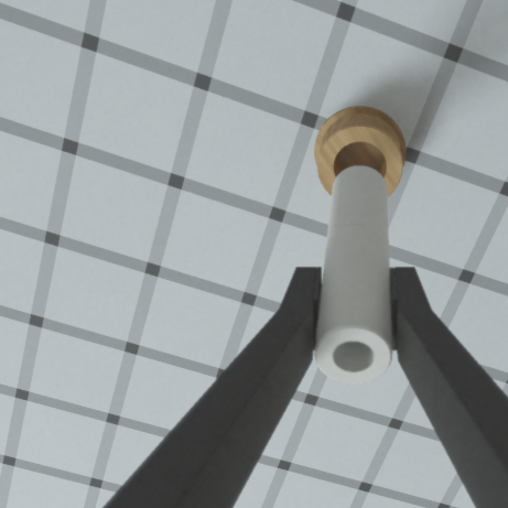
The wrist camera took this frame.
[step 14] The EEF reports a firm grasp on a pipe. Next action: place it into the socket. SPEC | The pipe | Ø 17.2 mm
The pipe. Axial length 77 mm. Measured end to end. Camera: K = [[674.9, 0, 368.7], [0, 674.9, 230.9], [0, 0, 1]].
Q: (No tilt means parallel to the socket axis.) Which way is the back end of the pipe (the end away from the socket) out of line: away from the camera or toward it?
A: Away from the camera

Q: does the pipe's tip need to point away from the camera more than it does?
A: yes

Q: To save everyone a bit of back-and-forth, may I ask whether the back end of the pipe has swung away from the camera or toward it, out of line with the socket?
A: Away

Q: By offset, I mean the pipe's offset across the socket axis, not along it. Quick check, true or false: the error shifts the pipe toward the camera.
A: False

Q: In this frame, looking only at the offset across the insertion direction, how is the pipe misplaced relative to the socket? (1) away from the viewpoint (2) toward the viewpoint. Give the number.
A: 1

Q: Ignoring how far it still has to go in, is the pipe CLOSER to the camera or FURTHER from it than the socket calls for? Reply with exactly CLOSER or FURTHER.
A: FURTHER
